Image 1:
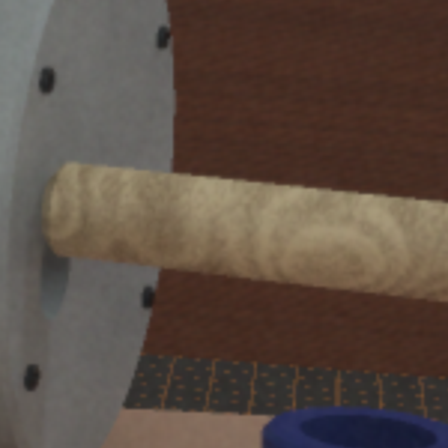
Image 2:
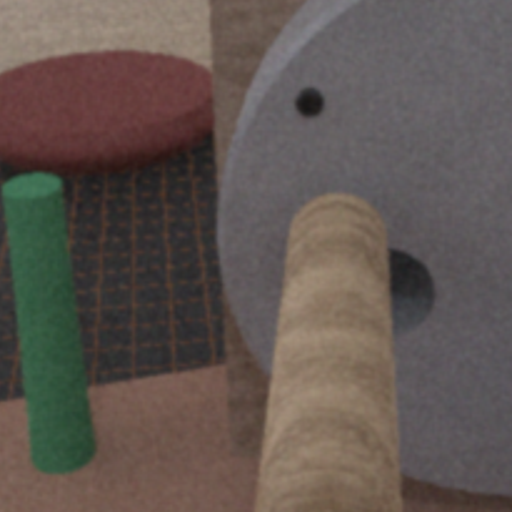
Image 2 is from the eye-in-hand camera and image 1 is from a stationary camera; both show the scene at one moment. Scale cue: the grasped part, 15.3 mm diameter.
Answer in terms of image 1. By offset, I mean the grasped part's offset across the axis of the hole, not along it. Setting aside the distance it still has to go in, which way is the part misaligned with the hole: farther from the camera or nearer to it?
Nearer
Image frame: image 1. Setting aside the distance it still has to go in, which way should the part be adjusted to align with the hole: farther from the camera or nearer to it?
Farther
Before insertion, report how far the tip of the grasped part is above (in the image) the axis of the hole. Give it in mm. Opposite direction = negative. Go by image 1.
10.1
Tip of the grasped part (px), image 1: [51, 207]
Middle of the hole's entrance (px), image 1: [55, 269]
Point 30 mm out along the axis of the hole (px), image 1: [230, 290]
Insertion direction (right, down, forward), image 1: [-0.93, -0.09, 0.36]
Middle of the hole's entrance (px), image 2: [384, 293]
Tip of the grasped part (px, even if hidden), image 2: [338, 231]
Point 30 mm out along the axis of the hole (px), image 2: [387, 408]
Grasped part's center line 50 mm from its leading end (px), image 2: [331, 439]
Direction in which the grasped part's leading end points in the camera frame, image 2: [0.06, -0.37, 0.93]
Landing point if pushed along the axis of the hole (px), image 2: [338, 227]
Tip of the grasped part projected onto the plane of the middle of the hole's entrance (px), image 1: [45, 206]
